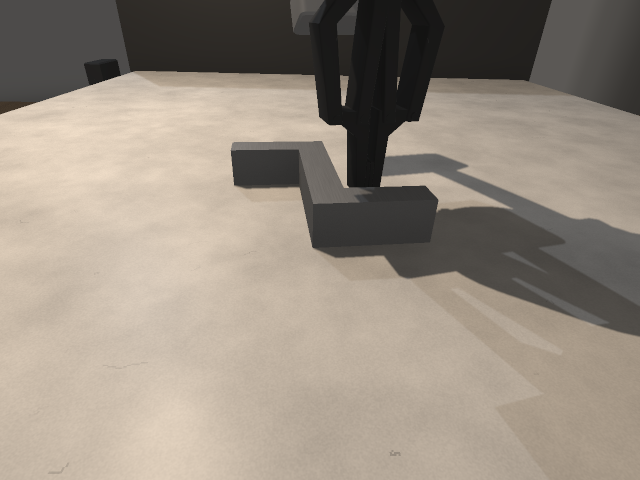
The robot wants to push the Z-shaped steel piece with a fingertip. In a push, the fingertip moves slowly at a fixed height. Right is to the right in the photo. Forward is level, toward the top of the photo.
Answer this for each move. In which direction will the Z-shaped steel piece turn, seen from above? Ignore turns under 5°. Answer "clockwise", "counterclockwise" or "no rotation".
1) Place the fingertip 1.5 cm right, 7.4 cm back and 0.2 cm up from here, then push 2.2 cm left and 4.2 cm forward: no rotation
